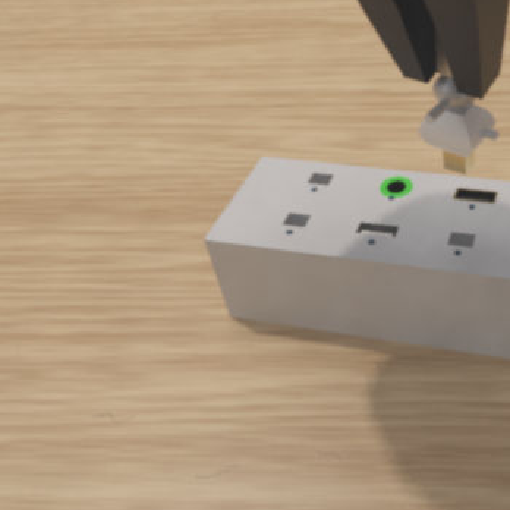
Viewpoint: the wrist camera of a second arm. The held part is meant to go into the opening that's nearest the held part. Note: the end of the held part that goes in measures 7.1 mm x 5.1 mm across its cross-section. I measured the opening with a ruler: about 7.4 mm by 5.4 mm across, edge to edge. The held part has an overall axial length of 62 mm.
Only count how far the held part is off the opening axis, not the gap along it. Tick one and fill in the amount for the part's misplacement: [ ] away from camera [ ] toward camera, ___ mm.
Away from camera, 3 mm

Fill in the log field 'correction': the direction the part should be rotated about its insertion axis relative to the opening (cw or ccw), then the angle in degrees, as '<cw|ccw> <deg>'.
ccw 18

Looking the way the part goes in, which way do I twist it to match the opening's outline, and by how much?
Counterclockwise, 18°

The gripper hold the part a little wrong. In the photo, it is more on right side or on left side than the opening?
Right side

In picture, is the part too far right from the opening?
Yes
